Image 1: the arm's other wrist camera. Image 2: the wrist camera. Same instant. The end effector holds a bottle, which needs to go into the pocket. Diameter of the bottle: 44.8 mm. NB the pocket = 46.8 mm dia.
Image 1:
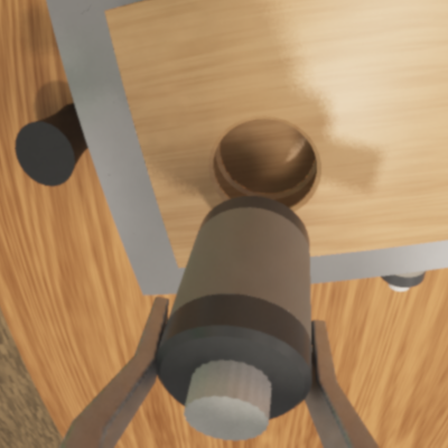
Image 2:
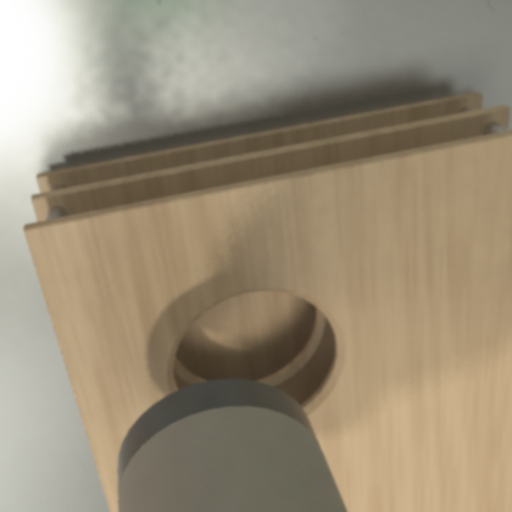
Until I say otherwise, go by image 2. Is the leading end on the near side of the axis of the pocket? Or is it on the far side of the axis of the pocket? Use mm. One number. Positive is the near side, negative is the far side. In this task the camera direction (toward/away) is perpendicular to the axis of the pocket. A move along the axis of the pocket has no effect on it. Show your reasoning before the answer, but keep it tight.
Image 2: leading end at (216, 452), pocket at (257, 366)
Image 1: leading end at (253, 242), pocket at (264, 170)
Let g be the gap along the axis, d the offset away from image 2's camera, and s the offset to the right in image 2
s ≈ -15.7 mm
In image 2 it looks 14.8 mm out along the axis: 0.64 g + 0.76 d + 0.05 s = 14.8
In image 1 it looks 0.2 mm across the axis (right is positive): 0.92 d - 0.38 s = 0.2
Solving: g = 31.8 mm, d = -6.3 mm
Answer: 6.3
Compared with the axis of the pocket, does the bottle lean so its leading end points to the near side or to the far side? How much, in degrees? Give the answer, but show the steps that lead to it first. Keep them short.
If it were straight, the bottle would be seen about 46° from end-on
It's seen about 46° from end-on
Its back end leans 46 - 46 = 0°
Answer: 0°
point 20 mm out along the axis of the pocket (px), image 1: (261, 191)
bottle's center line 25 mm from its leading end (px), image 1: (247, 281)
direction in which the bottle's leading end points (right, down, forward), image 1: [0.08, -0.47, 0.88]
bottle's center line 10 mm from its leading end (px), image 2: (224, 486)
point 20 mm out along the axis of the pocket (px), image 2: (275, 416)
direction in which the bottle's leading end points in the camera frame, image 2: [-0.17, -0.42, 0.89]
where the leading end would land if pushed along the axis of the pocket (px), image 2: (197, 365)
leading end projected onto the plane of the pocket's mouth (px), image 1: (259, 202)
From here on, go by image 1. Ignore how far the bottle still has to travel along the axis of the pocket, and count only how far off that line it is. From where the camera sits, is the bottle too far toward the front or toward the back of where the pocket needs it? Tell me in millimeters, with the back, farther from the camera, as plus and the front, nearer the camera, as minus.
+16.9 mm
